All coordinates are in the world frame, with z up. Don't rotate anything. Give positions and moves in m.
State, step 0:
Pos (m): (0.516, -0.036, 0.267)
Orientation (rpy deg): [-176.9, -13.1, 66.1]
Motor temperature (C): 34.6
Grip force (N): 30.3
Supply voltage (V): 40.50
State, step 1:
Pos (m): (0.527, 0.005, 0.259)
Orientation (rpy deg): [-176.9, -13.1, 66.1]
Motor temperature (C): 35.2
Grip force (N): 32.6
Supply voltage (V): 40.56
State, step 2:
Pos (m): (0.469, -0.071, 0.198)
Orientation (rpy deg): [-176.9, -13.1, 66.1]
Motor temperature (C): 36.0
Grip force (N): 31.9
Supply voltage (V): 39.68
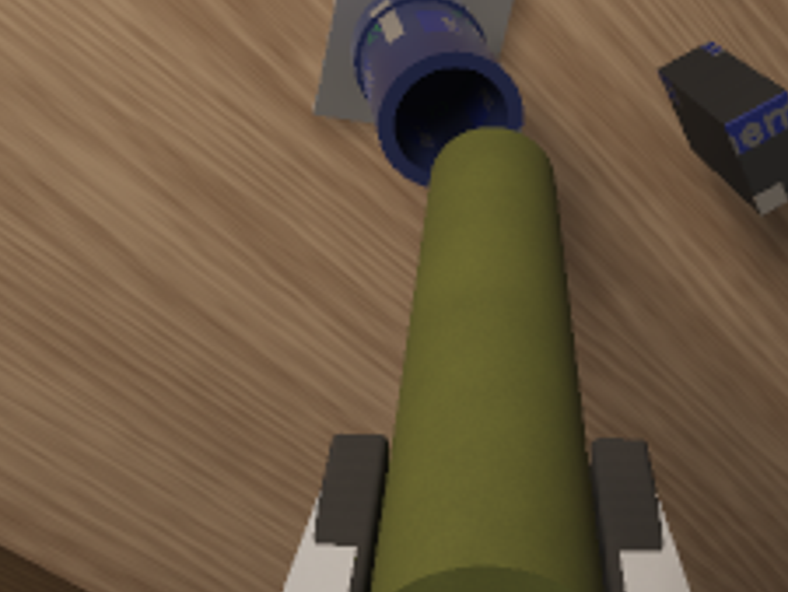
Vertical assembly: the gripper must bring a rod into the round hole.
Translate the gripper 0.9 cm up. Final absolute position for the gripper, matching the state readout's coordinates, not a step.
(0.469, -0.071, 0.207)
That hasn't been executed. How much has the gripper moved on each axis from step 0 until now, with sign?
(-0.047, -0.035, -0.069)
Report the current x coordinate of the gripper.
0.469
